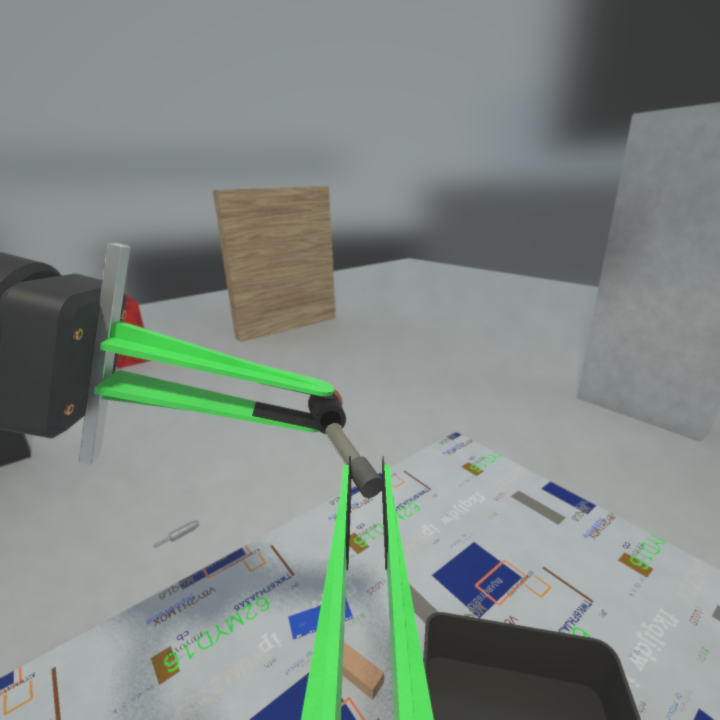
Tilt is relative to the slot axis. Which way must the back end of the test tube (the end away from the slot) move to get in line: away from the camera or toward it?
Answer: Toward it
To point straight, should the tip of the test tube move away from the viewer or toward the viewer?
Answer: away
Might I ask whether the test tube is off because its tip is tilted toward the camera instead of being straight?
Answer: Yes
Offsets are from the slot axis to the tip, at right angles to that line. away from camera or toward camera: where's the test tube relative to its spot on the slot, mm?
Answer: away from camera, 1.7 mm
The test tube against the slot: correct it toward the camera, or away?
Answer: toward the camera
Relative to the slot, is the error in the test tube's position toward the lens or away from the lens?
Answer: Away from the lens
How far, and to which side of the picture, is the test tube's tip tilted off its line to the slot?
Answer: 11° to the left
